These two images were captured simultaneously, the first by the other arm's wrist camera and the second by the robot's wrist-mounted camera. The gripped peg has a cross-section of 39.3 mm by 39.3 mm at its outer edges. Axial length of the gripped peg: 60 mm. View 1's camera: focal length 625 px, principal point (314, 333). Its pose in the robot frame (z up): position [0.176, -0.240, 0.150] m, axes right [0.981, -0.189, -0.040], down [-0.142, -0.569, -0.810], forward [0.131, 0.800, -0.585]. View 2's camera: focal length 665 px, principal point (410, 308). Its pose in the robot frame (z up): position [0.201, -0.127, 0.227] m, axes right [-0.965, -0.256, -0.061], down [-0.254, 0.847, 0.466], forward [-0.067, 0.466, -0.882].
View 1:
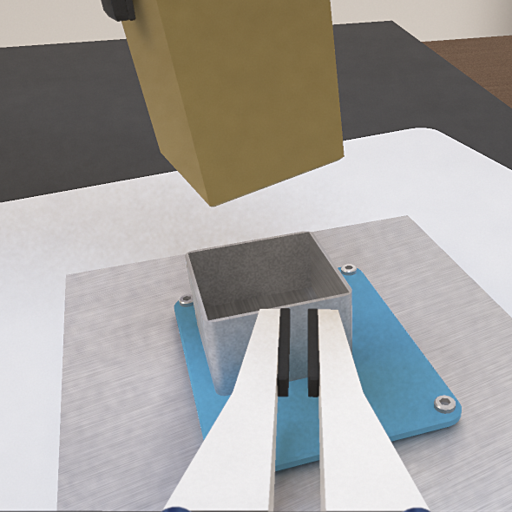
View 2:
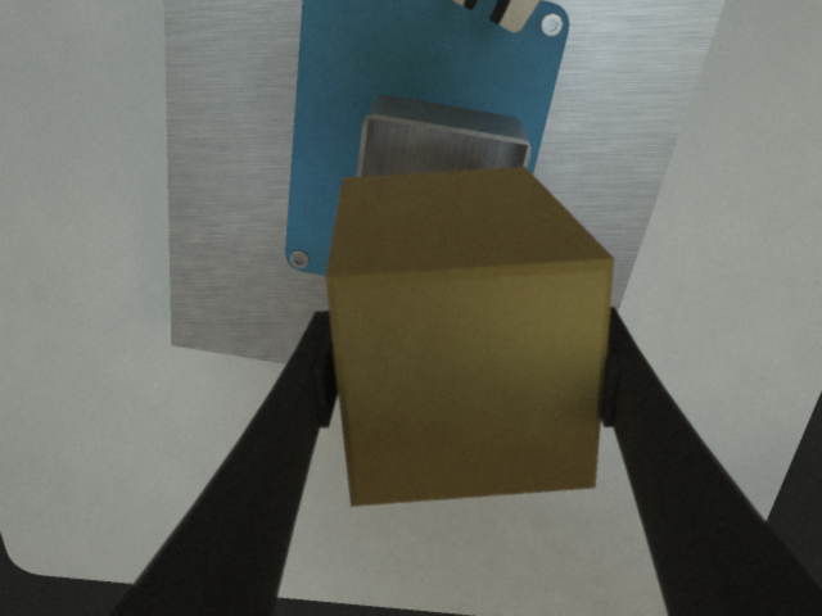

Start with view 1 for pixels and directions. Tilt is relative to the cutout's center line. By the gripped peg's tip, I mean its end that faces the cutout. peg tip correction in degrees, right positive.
-5
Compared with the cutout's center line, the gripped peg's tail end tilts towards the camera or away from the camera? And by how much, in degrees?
Towards, 6 degrees
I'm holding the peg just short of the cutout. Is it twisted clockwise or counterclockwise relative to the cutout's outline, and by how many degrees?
Counterclockwise, 12 degrees.
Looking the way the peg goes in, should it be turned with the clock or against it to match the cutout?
With it
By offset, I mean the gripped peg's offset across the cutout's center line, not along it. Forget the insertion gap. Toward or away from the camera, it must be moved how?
Away from the camera
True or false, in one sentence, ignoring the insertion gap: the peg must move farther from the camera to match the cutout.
True, it must move farther from the camera.
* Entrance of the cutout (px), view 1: (263, 271)
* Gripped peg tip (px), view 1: (249, 158)
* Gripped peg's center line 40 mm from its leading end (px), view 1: (218, 3)
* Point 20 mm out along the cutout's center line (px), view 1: (258, 214)
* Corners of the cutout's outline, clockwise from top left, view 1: (187, 253), (308, 231), (349, 292), (208, 320)
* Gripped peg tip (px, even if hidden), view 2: (436, 256)
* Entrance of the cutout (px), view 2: (434, 207)
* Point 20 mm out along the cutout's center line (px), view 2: (432, 233)
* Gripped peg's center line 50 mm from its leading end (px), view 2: (464, 362)
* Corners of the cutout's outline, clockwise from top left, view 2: (368, 117), (528, 145), (494, 287), (350, 264)
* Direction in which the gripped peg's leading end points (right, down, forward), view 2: [-0.05, -0.41, 0.91]
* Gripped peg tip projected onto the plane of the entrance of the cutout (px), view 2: (440, 202)
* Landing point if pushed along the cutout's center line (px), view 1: (261, 275)
